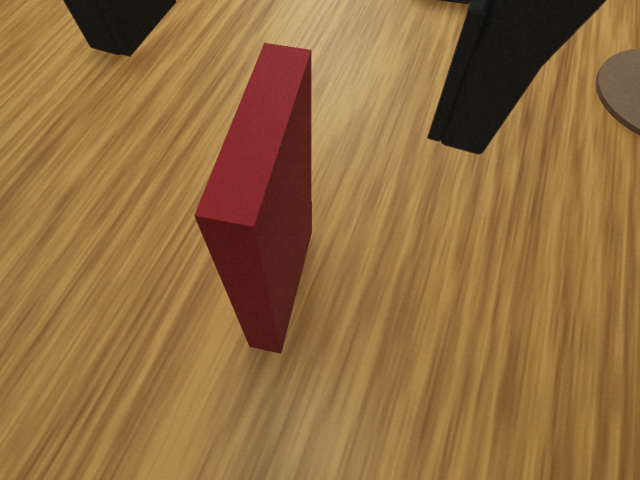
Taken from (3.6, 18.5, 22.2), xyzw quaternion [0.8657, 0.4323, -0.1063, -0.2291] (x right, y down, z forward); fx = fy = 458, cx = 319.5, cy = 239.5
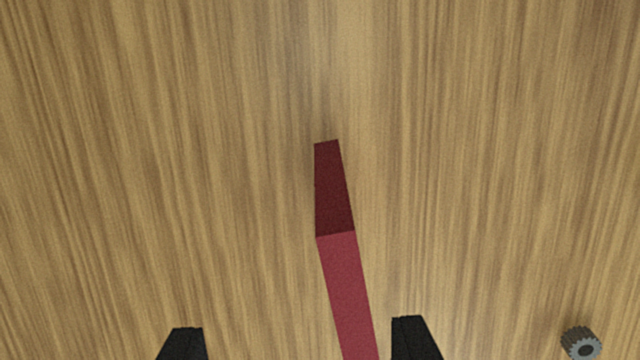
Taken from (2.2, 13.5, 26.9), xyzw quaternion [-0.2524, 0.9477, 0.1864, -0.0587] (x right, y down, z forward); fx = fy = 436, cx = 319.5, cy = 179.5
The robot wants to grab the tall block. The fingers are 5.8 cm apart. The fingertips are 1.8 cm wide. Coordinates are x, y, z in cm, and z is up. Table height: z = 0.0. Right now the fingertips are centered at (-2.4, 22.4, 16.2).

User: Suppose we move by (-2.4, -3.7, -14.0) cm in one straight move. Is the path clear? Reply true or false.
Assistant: false

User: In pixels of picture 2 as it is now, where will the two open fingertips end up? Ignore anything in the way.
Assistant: (321, 148) and (418, 143)

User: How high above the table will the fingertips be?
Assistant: 2.1 cm
